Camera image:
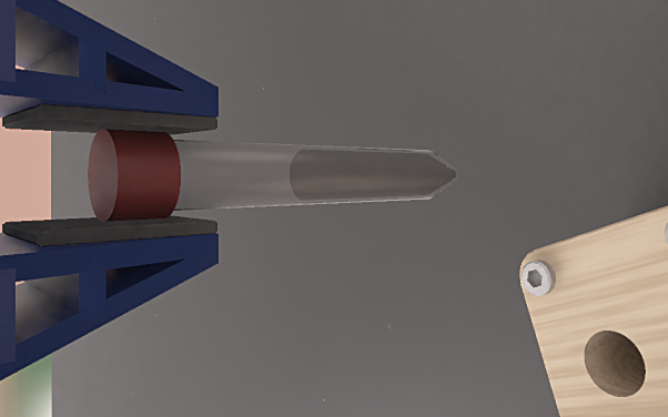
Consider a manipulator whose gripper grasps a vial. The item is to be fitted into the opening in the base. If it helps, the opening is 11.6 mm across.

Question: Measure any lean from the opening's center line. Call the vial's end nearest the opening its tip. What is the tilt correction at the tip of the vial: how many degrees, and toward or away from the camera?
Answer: 2° toward the camera

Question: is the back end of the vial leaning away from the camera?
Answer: no

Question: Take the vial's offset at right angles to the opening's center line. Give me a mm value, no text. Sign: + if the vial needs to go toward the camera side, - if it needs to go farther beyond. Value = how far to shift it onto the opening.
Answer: 20

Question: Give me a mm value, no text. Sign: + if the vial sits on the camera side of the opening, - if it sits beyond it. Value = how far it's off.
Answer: -20

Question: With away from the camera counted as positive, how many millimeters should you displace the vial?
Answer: -20 mm

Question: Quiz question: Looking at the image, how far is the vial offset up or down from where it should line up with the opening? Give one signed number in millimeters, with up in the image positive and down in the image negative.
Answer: +40 mm

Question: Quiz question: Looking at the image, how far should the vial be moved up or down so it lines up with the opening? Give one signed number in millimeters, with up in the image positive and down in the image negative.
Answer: -40 mm

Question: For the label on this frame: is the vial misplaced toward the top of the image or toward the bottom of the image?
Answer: Top
